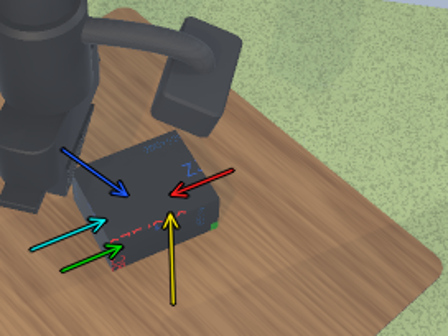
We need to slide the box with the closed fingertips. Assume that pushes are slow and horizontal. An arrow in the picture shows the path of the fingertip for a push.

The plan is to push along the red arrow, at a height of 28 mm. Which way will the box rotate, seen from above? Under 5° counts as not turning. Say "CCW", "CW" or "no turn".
CW
